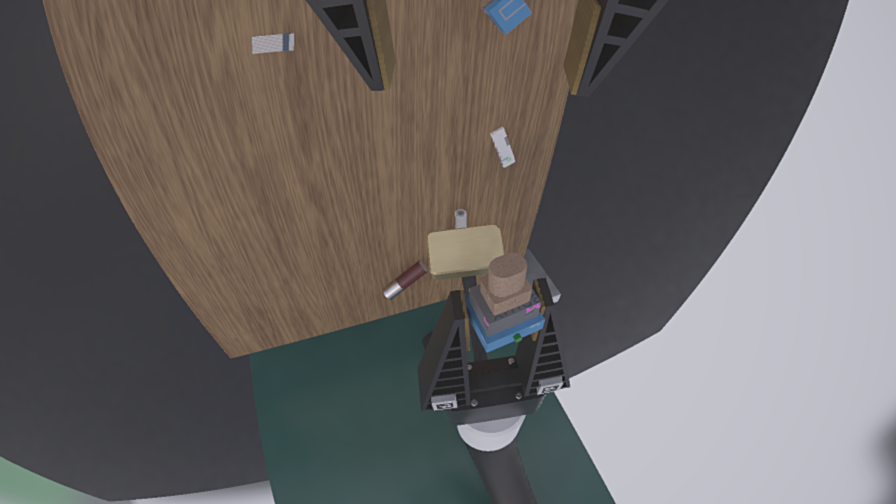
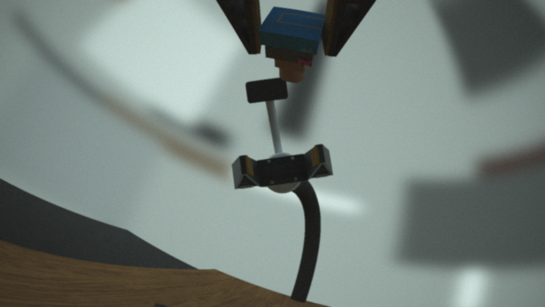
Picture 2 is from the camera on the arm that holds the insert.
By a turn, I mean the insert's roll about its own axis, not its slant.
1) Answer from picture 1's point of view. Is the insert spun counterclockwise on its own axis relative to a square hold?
Yes

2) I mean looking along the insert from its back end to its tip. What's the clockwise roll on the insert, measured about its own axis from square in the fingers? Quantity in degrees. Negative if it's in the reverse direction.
15.5

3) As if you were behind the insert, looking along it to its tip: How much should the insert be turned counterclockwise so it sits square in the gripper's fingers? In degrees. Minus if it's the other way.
15.5
